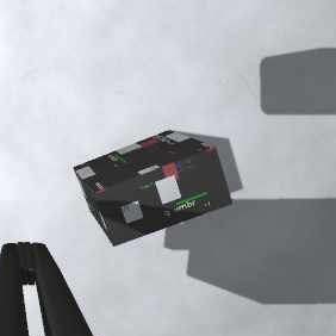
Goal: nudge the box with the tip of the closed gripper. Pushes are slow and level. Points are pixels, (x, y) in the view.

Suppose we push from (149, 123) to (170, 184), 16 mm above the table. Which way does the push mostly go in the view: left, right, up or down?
down

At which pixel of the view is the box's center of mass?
(143, 183)

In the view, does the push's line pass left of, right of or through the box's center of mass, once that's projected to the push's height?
Right of it

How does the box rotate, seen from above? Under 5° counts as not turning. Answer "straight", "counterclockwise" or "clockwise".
clockwise
